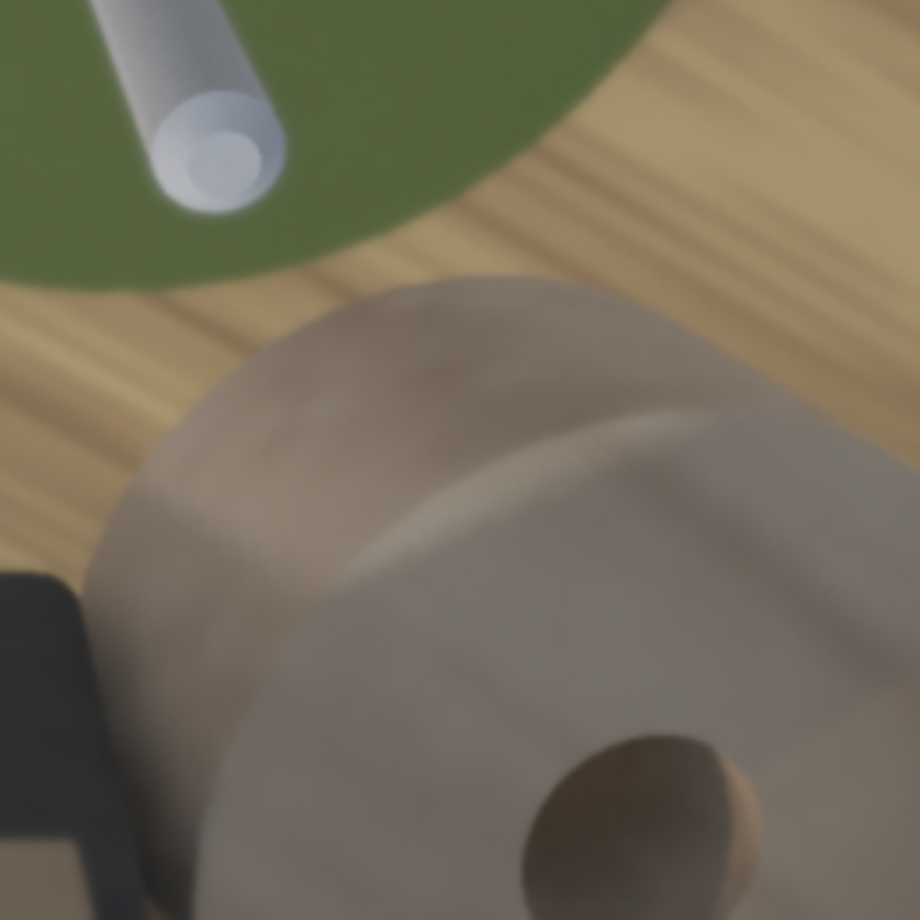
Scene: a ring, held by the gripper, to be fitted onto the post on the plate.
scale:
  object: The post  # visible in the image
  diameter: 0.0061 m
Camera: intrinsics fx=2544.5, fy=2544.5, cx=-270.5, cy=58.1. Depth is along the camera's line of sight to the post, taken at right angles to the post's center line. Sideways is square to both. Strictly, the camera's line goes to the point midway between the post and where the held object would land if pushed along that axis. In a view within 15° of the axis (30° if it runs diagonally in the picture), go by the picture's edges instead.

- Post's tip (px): (224, 165)
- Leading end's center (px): (446, 654)
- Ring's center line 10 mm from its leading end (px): (603, 813)
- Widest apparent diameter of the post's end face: 74 px
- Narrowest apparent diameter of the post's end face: 65 px
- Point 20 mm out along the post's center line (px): (319, 385)
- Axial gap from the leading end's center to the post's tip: 37.4 mm
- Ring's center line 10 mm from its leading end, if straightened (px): (539, 867)
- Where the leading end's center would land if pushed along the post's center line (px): (231, 162)
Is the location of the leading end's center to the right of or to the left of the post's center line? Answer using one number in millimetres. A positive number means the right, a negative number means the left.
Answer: 0.3
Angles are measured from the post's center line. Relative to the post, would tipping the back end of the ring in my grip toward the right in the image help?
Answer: No
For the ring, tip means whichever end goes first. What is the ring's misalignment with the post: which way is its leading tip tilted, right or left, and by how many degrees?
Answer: Left, 13 degrees
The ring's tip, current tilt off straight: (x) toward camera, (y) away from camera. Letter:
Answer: y
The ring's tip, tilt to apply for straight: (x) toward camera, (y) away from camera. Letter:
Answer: x
